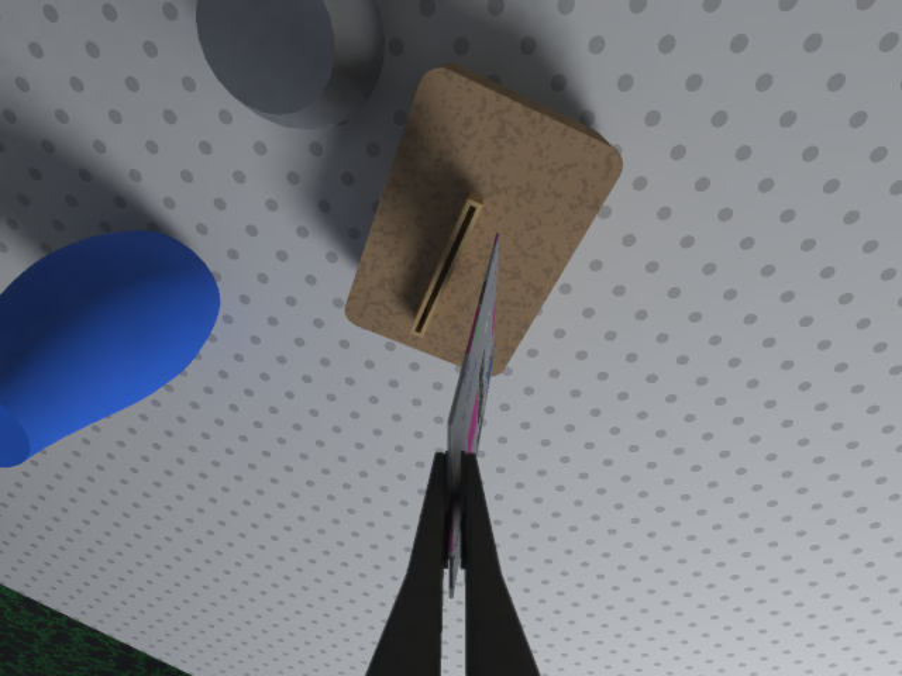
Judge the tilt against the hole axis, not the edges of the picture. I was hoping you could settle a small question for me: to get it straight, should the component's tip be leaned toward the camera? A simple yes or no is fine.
No

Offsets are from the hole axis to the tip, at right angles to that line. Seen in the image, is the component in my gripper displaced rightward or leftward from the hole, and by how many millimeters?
Rightward, 19.6 mm

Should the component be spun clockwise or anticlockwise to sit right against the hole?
clockwise

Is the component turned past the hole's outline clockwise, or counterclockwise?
counterclockwise

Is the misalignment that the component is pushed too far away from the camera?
Yes

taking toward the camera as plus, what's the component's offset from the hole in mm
-2.9 mm

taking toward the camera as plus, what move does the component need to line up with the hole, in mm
+2.9 mm

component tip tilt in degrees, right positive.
4

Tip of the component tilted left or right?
Right
